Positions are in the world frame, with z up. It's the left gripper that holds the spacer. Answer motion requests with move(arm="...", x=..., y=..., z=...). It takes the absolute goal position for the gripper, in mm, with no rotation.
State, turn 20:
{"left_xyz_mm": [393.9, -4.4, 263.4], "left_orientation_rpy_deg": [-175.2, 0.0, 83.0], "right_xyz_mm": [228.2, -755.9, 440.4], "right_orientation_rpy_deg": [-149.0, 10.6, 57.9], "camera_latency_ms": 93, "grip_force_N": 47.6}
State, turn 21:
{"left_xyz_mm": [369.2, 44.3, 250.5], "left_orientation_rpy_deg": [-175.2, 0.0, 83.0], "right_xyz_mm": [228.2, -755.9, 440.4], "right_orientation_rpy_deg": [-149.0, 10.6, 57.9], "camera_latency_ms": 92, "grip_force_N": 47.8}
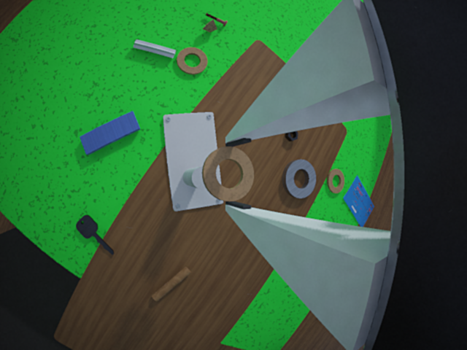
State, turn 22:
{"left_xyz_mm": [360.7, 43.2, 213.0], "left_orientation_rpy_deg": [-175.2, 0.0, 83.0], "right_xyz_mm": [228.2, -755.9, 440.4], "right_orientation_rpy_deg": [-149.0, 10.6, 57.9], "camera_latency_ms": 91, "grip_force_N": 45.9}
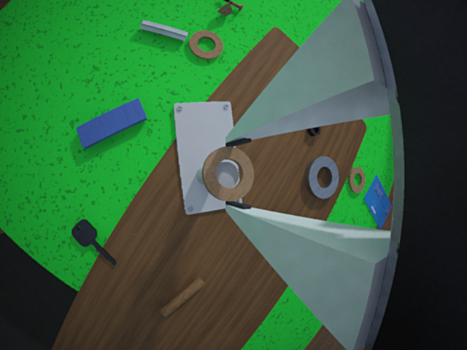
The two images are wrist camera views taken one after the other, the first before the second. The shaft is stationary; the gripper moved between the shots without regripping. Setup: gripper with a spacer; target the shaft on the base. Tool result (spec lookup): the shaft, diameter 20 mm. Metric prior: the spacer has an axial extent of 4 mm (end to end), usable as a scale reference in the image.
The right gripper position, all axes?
[228.2, -755.9, 440.4]
